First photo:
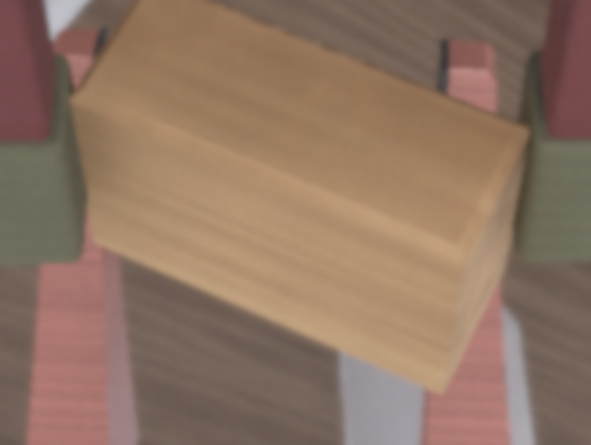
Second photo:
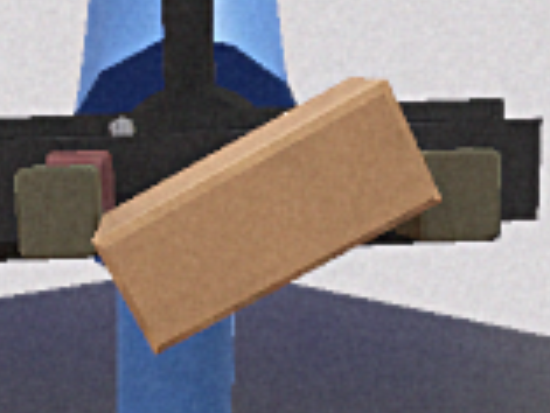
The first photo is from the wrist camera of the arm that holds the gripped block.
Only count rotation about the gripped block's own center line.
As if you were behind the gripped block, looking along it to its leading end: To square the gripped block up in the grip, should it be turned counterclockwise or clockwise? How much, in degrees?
26.2° counterclockwise

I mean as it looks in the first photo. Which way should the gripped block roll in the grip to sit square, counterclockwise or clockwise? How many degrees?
26.2° counterclockwise

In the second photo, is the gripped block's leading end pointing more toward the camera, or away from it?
toward

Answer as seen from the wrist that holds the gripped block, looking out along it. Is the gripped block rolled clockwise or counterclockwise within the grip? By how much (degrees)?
26.2° clockwise

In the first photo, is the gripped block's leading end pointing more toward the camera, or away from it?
away

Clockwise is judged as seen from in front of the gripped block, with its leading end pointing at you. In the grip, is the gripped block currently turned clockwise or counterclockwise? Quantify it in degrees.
26.2° counterclockwise
